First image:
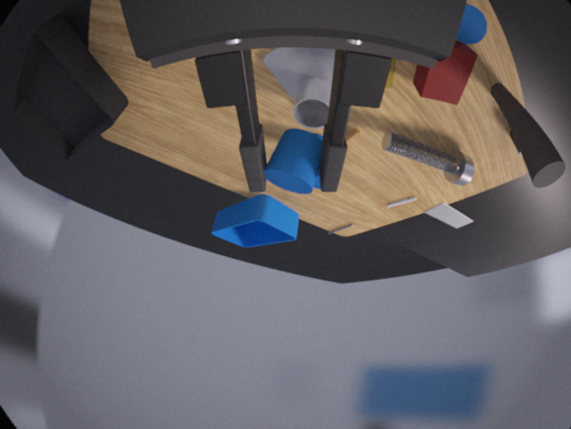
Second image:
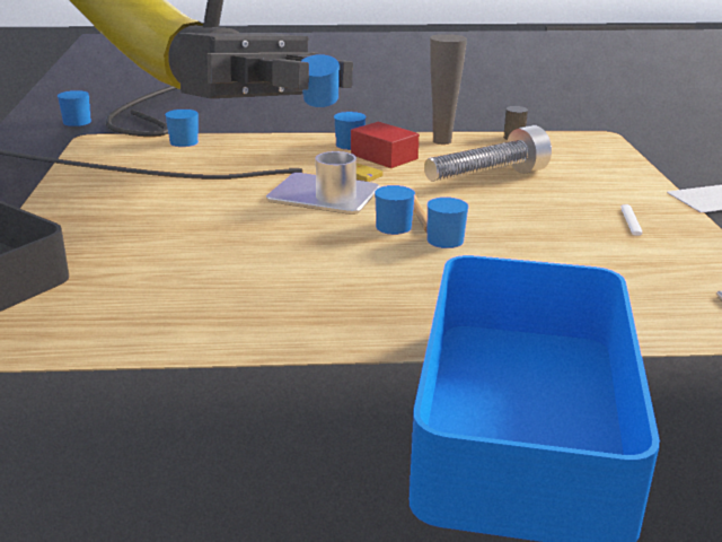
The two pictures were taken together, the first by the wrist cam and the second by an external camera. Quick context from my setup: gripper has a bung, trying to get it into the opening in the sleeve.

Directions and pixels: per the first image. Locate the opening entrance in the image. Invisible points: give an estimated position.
(313, 114)

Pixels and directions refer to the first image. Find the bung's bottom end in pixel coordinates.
(303, 141)

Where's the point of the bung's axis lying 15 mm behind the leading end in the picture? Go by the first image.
(294, 163)

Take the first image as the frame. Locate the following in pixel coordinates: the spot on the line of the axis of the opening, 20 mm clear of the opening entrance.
(311, 131)

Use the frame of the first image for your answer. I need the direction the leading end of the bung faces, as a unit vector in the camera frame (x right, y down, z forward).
[0.34, -0.92, 0.18]

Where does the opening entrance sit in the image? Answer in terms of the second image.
(335, 158)

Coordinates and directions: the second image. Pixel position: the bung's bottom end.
(320, 97)

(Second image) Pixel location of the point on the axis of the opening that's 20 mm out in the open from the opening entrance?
(335, 132)

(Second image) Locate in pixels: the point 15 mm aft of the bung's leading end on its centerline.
(319, 80)

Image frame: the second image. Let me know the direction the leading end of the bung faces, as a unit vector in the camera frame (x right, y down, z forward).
[0.02, 0.70, 0.71]

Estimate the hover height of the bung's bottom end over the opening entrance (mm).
44.5

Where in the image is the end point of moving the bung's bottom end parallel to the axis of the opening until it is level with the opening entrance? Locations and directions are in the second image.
(321, 154)

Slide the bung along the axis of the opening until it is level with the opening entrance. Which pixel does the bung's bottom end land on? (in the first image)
(308, 99)

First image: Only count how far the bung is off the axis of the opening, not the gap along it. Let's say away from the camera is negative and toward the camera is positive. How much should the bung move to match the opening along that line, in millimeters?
-13.2 mm

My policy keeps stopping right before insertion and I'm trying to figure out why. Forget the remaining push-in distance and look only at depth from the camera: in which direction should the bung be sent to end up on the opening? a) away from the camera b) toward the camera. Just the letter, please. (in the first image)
a

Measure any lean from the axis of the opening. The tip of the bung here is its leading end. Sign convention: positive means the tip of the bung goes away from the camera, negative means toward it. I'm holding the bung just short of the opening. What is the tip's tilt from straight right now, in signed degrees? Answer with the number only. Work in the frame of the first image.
-13

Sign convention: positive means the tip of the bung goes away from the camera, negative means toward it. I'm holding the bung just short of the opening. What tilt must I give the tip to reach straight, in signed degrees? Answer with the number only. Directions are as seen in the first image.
13

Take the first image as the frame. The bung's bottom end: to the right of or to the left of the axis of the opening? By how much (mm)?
4.2 mm left

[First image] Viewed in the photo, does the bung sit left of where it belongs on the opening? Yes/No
Yes

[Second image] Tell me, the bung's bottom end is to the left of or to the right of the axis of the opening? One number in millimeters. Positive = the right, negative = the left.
-11.0

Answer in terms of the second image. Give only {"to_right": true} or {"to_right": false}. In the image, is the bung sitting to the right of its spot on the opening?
{"to_right": false}
